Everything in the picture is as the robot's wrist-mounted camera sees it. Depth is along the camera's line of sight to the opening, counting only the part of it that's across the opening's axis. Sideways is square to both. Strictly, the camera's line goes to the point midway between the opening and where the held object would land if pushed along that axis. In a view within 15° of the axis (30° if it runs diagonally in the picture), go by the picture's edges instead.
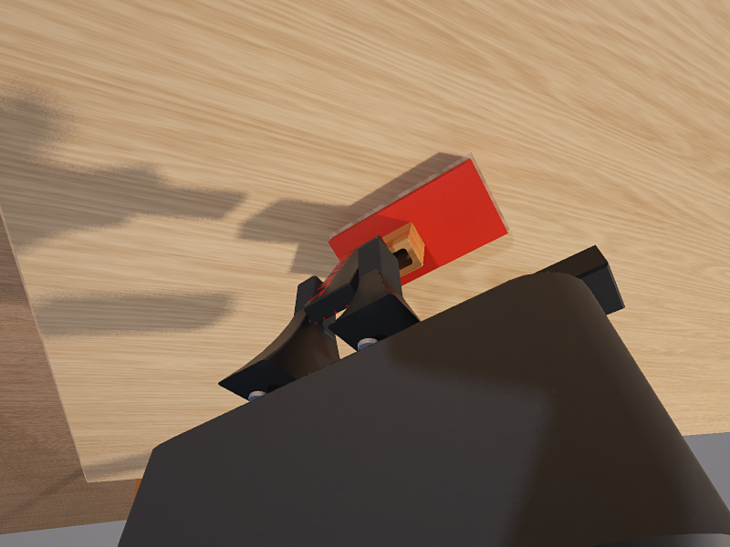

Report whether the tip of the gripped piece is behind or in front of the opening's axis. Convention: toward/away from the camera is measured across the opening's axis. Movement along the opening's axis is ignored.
in front

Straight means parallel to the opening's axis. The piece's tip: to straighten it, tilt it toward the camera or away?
Away, by 3°.

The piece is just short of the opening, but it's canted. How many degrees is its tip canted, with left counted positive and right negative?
-2°

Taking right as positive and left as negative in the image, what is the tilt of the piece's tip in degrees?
2°

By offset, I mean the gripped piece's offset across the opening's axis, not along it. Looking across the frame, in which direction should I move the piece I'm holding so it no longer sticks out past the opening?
To the right.

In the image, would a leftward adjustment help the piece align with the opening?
No

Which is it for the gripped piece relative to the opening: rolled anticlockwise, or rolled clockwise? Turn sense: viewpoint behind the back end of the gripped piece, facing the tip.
anticlockwise

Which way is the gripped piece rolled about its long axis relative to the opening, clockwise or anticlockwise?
anticlockwise
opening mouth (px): [389, 265]
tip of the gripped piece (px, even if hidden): [366, 251]
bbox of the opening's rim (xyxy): [365, 247, 413, 282]
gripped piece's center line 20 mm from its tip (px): [354, 269]
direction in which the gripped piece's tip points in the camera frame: [0.21, -0.40, 0.89]
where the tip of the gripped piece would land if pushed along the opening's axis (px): [368, 246]
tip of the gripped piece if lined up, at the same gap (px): [387, 270]
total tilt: 4 deg
